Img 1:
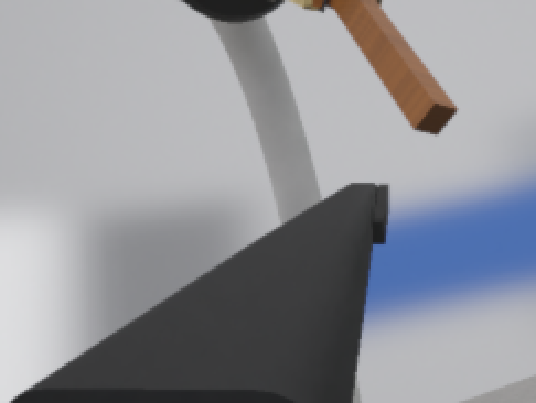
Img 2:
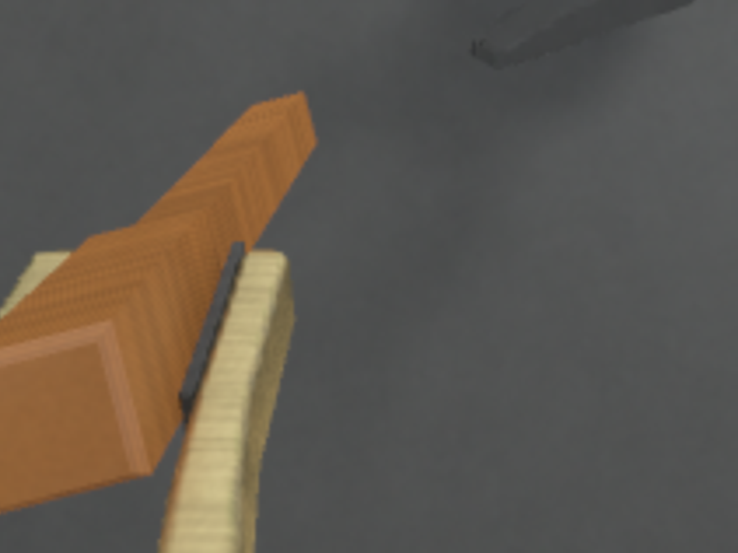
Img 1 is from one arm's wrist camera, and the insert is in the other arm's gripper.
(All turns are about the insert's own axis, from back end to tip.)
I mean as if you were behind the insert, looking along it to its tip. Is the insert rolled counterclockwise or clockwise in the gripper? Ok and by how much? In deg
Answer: counterclockwise, 14°
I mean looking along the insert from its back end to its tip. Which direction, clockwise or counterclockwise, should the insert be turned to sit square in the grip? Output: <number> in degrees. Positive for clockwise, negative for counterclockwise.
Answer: 14
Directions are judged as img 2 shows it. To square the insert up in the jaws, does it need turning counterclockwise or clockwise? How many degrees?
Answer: clockwise, 14°
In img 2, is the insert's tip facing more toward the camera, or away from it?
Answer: away
